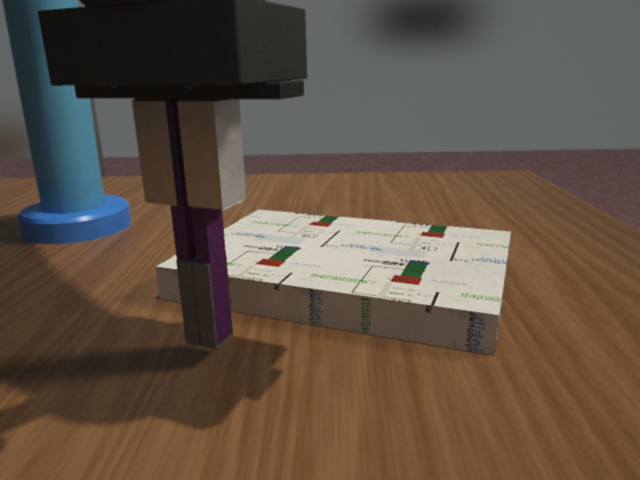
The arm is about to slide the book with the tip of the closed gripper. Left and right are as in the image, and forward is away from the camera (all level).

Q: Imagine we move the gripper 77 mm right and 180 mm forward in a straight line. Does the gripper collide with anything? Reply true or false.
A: true
